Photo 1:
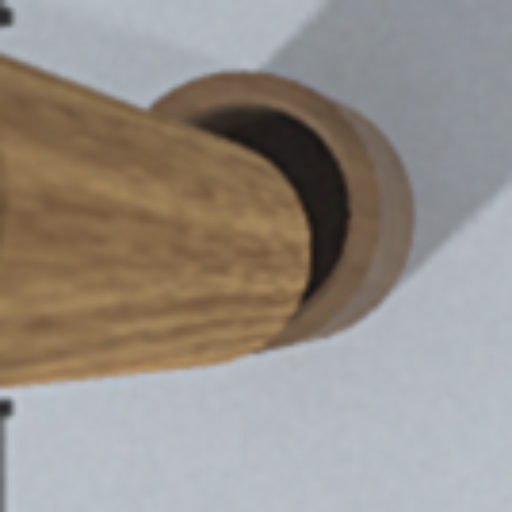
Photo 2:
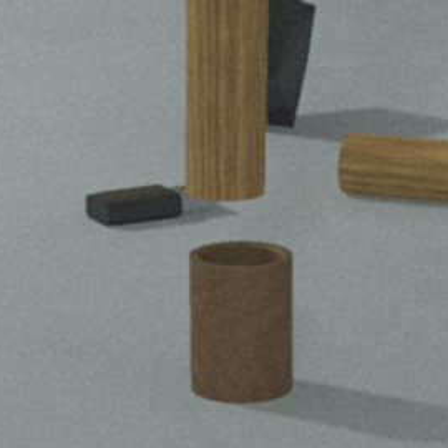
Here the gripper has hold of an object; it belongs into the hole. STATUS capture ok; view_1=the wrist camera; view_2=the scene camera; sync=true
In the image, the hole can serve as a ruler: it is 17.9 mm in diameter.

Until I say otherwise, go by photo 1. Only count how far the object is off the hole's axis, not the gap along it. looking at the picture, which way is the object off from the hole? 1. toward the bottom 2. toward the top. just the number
1

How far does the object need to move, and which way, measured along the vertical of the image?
3.3 mm toward the top

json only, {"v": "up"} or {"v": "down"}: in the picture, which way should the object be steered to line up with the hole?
{"v": "up"}

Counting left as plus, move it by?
-1.2 mm

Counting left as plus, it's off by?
1.2 mm
